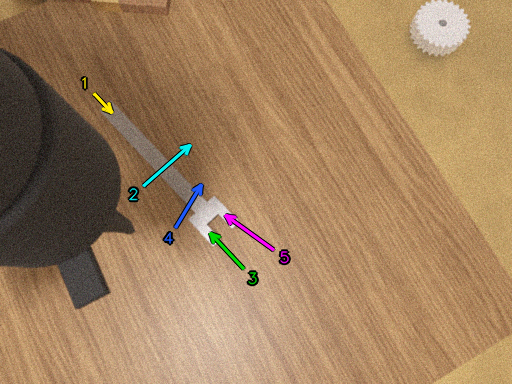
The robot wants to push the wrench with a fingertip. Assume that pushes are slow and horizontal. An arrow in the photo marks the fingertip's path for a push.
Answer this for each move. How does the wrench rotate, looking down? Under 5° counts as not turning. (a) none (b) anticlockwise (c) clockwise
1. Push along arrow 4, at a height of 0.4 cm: b
